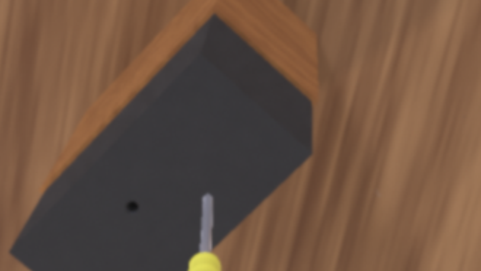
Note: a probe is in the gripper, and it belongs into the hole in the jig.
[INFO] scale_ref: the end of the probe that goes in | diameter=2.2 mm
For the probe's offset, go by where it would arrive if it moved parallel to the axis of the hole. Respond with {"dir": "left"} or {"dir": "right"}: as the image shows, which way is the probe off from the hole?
{"dir": "right"}
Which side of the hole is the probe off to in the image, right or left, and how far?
Right, 17.4 mm
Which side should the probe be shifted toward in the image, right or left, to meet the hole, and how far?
Left, 17.4 mm
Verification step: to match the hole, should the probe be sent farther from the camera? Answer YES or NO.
YES
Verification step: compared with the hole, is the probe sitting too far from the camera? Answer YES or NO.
NO
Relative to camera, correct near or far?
Far
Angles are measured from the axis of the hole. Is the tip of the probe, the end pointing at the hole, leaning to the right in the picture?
No
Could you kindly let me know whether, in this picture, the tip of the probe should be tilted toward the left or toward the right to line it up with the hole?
The tip should be tilted toward the right.
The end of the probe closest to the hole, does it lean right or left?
It leans left.
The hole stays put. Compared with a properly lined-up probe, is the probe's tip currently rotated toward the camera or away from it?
The tip is rotated 3.6° away from the camera.
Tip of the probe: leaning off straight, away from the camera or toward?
Away
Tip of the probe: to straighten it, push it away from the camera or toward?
Toward
